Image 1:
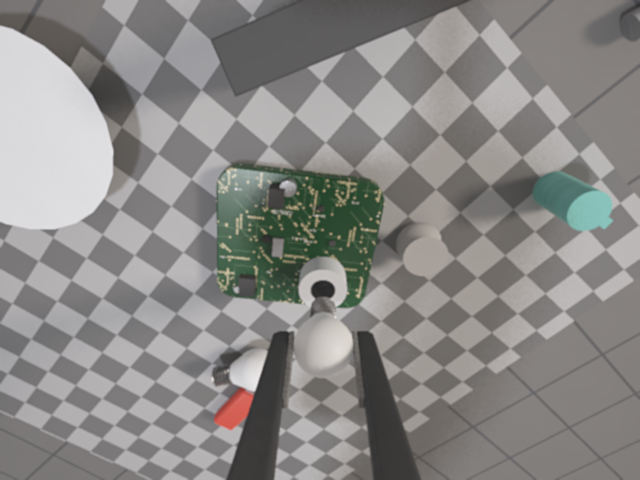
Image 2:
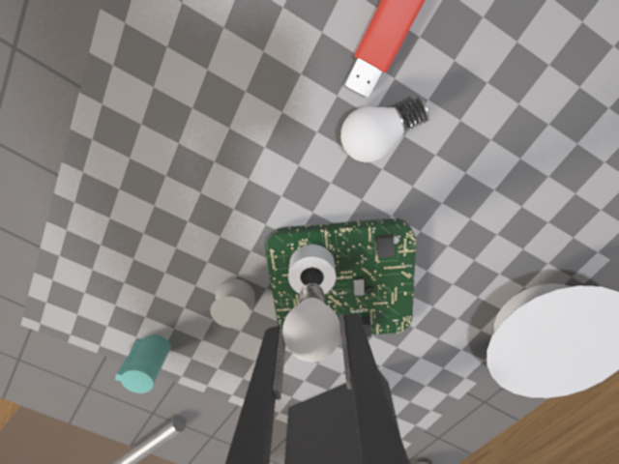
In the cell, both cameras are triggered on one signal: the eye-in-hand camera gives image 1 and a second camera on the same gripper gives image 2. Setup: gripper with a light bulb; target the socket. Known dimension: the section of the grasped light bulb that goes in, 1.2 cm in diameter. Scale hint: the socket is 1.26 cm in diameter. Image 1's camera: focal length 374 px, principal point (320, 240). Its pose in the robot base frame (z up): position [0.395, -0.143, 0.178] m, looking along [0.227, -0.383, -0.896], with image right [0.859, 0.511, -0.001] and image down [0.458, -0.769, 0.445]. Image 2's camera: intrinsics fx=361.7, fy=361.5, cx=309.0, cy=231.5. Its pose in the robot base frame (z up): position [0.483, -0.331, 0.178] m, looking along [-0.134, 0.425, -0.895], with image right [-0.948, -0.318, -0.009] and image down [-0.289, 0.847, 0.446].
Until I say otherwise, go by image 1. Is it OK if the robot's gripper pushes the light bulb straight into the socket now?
Yes. It's lined up and straight, so slide it straight in.
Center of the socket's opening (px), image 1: (322, 290)
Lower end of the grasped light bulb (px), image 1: (323, 306)
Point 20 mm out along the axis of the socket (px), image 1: (323, 315)
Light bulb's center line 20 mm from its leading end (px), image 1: (323, 335)
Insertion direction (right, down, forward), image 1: [0.00, -0.44, 0.90]
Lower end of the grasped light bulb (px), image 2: (312, 293)
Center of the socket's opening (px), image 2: (312, 277)
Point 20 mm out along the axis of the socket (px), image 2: (311, 301)
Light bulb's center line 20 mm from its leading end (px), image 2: (312, 320)
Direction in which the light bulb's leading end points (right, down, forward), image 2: [0.01, -0.44, 0.90]
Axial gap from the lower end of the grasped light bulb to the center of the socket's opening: 13.4 mm
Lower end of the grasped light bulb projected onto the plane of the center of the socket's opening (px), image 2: (312, 277)
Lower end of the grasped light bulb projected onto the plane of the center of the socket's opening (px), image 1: (322, 290)
